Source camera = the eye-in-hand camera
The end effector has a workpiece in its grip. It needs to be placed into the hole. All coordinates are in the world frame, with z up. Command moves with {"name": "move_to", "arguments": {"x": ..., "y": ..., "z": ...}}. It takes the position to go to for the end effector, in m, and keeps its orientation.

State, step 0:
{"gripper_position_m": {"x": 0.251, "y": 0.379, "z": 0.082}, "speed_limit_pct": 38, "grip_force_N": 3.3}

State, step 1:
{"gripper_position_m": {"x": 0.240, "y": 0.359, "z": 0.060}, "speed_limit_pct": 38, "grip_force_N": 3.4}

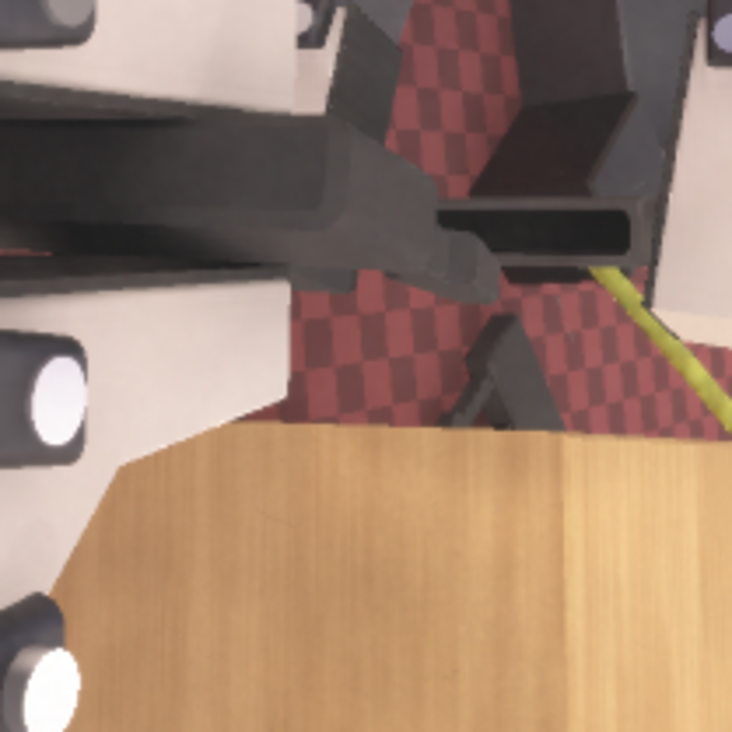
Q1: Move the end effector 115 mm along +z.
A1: {"name": "move_to", "arguments": {"x": 0.240, "y": 0.359, "z": 0.175}}
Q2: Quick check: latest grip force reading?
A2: 3.4 N
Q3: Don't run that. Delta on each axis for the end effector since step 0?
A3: {"x": -0.011, "y": -0.020, "z": -0.022}
